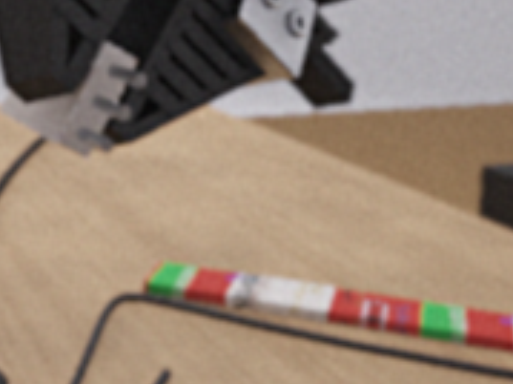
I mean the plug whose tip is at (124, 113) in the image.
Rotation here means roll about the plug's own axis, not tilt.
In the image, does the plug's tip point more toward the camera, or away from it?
Toward
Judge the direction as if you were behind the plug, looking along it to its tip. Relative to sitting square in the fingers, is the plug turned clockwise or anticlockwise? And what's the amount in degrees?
Clockwise, 12°
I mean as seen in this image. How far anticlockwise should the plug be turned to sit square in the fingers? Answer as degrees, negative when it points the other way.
-12
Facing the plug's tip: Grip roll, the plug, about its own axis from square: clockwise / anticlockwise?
Anticlockwise
